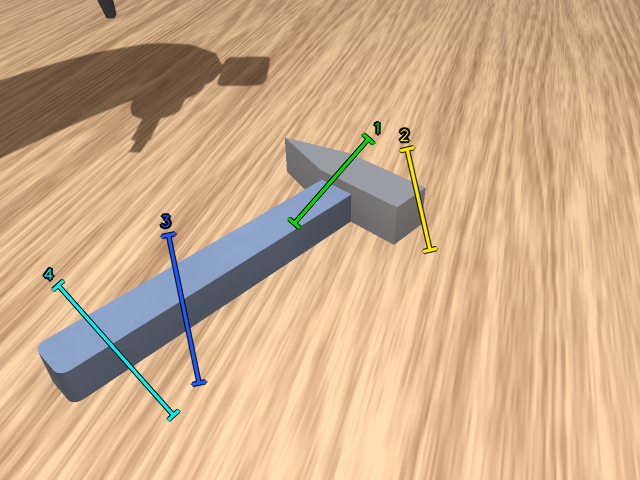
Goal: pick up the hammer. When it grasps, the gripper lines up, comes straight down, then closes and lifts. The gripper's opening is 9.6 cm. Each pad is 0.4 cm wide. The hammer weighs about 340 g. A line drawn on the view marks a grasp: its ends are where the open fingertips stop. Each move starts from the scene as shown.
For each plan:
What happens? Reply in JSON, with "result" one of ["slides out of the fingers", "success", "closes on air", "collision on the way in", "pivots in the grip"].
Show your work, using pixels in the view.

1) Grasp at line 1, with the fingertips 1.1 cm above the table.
Open fingertips: (294, 223) and (368, 138)
Way in: a finger hits the hammer at (296, 214).
Answer: {"result": "collision on the way in"}

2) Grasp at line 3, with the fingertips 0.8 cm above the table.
Open fingertips: (168, 235) and (199, 383)
Way in: clear.
The fingers overlap it by 1.0 cm from their tips.
Width at the pads: 2.5 cm
Once gripped, the pads press on it about 25° from head-on.
Weight: about 340 g
Center of mass: (343, 196), 10.2 cm horizontally from the middle of where it's gripped
That's more twist than the pads can resist.
Answer: {"result": "pivots in the grip"}
